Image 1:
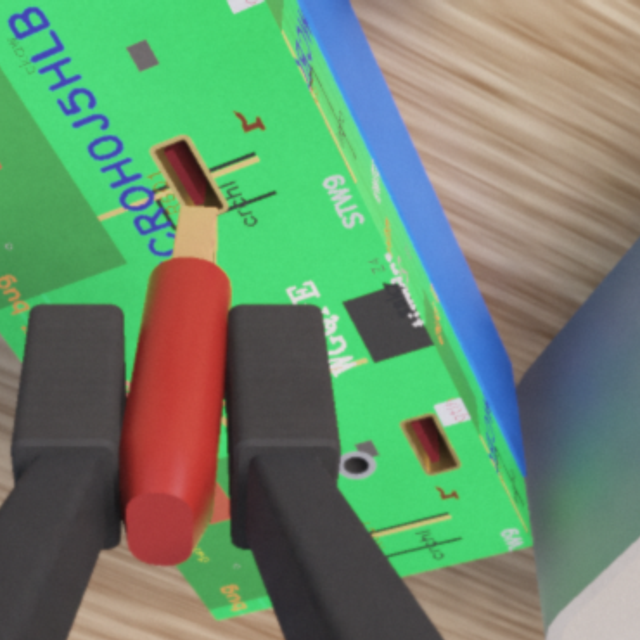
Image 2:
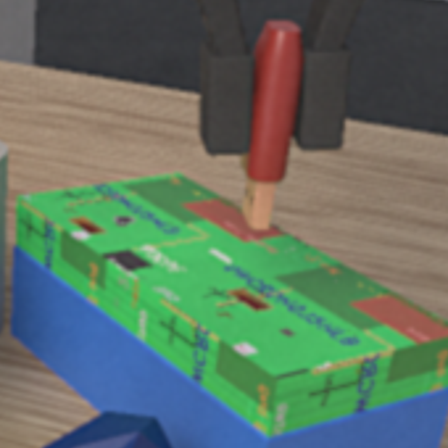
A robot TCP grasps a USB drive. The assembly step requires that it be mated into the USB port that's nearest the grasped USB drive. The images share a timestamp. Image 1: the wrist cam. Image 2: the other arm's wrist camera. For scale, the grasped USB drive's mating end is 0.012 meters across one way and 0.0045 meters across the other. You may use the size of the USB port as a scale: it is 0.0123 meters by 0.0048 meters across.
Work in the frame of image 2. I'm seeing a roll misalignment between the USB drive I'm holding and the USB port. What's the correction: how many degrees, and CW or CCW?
27° CCW

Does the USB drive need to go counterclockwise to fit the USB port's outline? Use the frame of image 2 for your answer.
Yes

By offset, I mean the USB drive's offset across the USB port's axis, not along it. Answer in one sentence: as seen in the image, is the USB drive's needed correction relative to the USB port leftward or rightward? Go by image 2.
Its needed correction is rightward.

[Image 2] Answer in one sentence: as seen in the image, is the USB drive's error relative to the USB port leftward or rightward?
Its error is leftward.

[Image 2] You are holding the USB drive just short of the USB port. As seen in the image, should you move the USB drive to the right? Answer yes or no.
Yes

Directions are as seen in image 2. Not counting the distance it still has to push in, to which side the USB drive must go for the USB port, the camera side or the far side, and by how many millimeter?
To the far side, 7.3 mm.
